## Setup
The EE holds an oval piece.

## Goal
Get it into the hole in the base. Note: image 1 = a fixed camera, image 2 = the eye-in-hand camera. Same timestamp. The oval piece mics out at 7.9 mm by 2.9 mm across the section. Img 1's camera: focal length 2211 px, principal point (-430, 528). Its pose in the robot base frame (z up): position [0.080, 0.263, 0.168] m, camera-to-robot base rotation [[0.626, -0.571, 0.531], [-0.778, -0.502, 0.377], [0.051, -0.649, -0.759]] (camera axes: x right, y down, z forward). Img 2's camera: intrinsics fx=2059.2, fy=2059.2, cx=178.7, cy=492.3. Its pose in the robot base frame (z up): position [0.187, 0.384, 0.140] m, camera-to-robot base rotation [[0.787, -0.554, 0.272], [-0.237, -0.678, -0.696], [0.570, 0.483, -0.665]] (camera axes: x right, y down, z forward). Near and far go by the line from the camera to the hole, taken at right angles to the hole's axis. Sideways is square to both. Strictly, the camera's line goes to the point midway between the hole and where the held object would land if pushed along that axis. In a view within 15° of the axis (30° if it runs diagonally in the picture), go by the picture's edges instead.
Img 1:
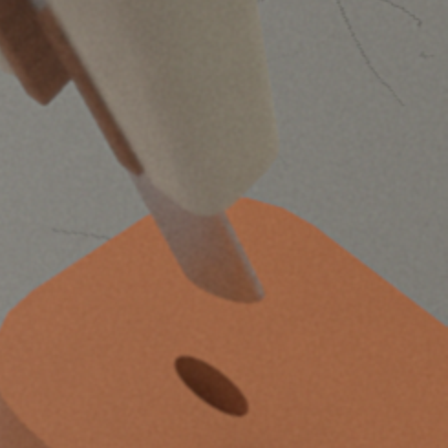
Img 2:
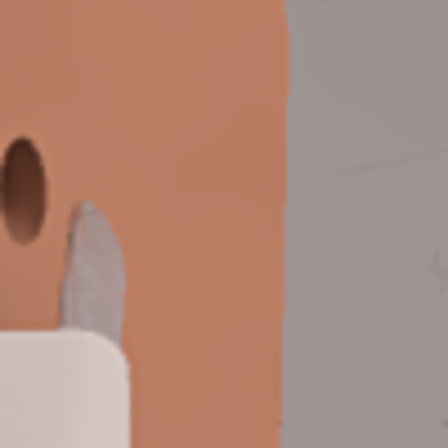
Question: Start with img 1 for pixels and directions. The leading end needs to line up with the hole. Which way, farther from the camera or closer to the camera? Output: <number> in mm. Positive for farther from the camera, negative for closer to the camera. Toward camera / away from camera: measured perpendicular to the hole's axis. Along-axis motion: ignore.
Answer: -1

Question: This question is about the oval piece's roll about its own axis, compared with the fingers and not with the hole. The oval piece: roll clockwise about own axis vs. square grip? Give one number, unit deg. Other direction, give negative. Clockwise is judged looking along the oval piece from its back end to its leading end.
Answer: -14

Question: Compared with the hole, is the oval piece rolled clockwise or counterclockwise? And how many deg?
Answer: 14° counterclockwise

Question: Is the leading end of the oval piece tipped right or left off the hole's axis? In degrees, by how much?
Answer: 17° right

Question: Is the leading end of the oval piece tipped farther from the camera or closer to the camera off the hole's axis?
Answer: Farther

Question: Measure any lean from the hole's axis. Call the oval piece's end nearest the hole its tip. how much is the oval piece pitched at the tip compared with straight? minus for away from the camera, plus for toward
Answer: -19°
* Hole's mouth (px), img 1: (211, 385)
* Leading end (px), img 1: (223, 281)
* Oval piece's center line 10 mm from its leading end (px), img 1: (196, 230)
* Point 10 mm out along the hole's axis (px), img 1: (227, 314)
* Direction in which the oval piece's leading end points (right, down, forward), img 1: [0.46, 0.32, 0.83]
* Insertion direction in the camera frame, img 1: [0.10, 0.56, 0.82]
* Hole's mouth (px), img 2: (23, 192)
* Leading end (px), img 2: (97, 253)
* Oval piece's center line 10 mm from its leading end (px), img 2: (89, 327)
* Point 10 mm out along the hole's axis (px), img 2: (75, 257)
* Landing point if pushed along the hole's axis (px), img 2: (29, 171)
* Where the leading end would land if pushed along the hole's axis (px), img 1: (203, 372)

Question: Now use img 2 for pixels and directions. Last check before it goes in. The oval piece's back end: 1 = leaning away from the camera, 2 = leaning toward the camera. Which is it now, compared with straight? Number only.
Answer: 2
